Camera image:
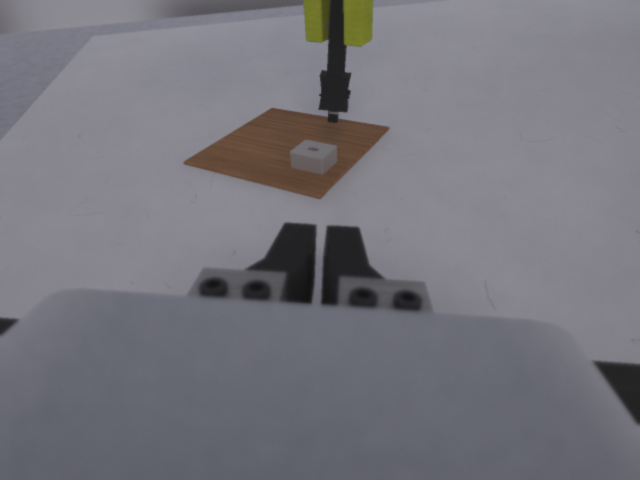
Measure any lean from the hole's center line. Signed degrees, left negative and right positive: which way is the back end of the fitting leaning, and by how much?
+5.2°
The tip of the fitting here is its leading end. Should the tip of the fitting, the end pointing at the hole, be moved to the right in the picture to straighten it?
Yes
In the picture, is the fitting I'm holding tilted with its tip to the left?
Yes
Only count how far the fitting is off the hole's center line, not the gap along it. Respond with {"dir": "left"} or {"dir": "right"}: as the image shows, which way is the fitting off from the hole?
{"dir": "right"}
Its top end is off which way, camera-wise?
Toward the camera.
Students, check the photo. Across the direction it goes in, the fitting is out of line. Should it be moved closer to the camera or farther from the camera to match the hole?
Closer
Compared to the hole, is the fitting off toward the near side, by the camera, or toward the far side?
Toward the far side, 13 mm.
